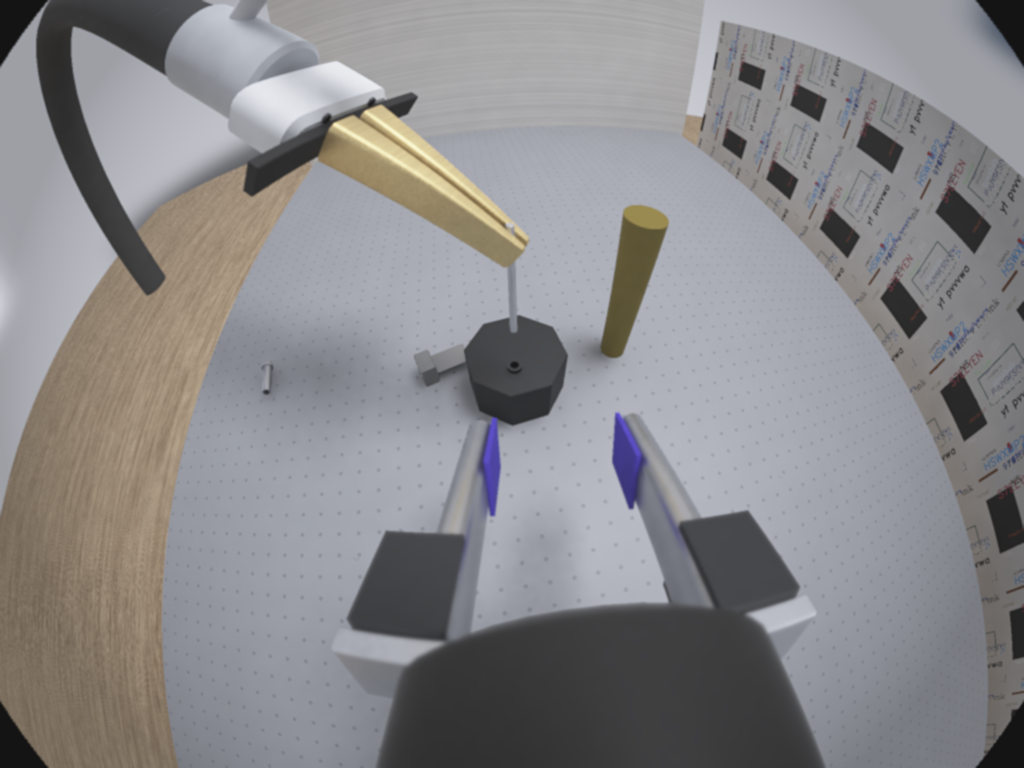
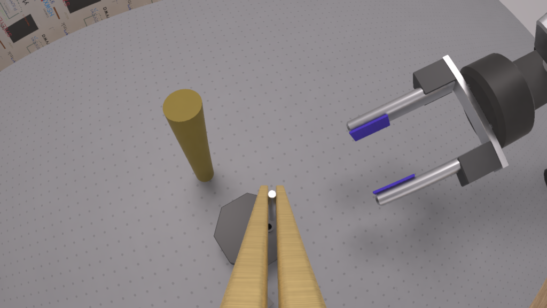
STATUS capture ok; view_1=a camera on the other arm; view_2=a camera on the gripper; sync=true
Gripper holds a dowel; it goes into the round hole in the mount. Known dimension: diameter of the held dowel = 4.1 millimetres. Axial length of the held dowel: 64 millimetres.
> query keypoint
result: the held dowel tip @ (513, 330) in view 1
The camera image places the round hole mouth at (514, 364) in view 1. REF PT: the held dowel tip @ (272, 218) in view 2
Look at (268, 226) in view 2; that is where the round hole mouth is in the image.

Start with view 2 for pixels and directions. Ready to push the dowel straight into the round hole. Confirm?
Not yet. Swing the dowel's top 6° right, pivoting on its tip. Then push it straight in.
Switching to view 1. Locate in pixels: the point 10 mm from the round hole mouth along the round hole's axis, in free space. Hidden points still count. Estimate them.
(514, 354)
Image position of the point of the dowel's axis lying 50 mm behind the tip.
(510, 250)
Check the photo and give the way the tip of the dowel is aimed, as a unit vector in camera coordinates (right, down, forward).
[0.03, 0.64, 0.77]
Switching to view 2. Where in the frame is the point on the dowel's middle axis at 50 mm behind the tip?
(272, 201)
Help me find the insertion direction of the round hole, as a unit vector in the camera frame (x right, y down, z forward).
[-0.10, 0.44, 0.89]
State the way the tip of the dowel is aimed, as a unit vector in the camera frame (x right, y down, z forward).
[-0.01, 0.42, 0.91]
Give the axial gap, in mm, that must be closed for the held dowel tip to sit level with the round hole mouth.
32 mm
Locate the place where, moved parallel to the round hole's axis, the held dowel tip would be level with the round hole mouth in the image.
(268, 226)
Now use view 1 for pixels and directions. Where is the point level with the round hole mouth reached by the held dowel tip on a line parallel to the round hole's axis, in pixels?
(514, 365)
